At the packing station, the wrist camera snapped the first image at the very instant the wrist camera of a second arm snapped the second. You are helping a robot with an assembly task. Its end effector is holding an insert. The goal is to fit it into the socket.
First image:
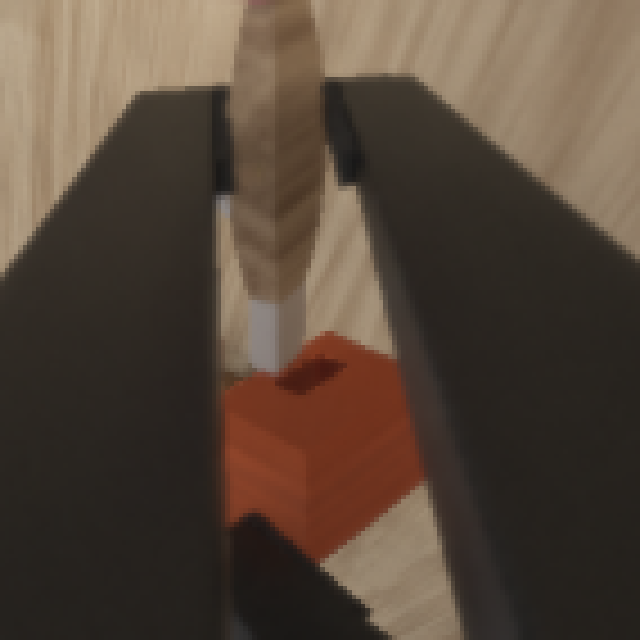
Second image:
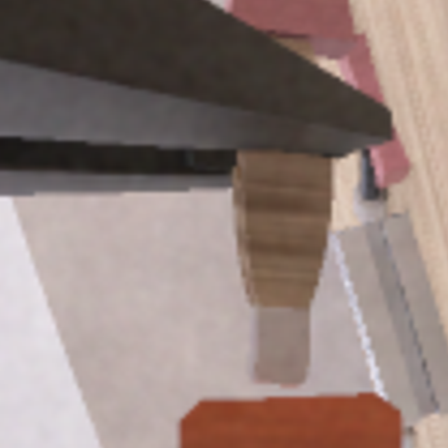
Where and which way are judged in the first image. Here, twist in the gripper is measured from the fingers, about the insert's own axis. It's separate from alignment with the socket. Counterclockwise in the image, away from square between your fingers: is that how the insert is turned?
No

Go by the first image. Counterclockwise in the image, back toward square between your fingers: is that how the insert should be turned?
Yes

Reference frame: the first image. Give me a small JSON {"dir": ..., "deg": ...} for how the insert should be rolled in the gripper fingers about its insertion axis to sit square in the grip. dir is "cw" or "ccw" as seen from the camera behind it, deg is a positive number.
{"dir": "ccw", "deg": 31.5}

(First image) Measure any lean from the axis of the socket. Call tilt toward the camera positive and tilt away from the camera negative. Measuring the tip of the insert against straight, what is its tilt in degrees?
+4.1°

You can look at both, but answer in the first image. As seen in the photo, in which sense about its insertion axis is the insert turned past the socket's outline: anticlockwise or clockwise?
anticlockwise

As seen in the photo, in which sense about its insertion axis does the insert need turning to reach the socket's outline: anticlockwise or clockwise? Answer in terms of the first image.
clockwise

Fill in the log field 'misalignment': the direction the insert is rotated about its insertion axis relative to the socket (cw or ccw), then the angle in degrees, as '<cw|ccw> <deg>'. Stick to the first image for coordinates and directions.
ccw 14.8

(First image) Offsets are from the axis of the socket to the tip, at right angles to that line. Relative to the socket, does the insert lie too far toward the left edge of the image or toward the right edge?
It lies too far toward the left edge.

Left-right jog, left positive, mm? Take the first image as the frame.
-3.5 mm

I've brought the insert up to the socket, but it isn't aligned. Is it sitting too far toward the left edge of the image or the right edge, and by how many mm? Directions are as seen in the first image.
The left edge, 3.5 mm
